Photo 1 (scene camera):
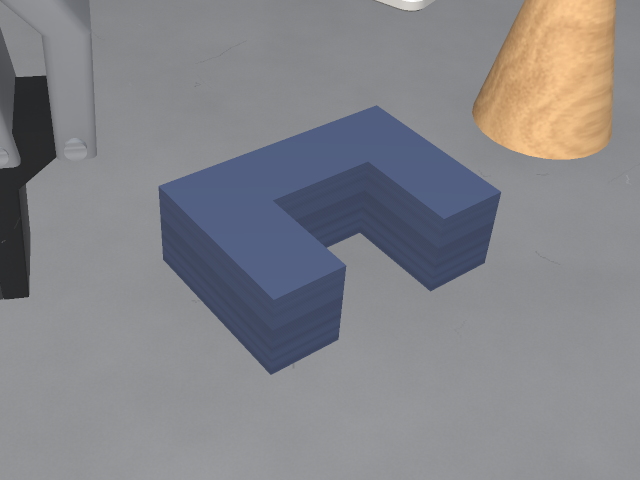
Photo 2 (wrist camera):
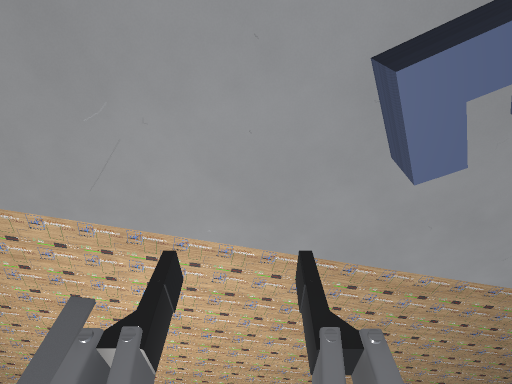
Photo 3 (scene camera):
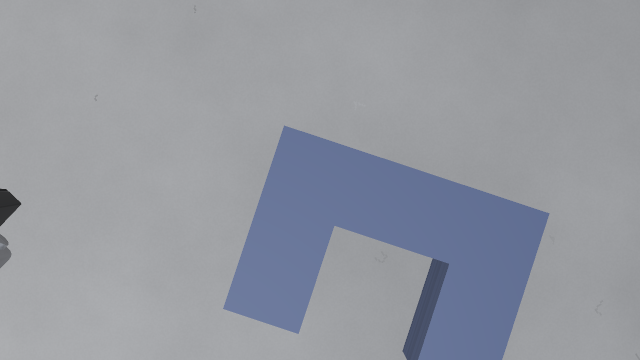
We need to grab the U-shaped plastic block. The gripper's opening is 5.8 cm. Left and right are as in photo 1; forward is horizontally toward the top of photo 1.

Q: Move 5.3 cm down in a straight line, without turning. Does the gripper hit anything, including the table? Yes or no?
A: No
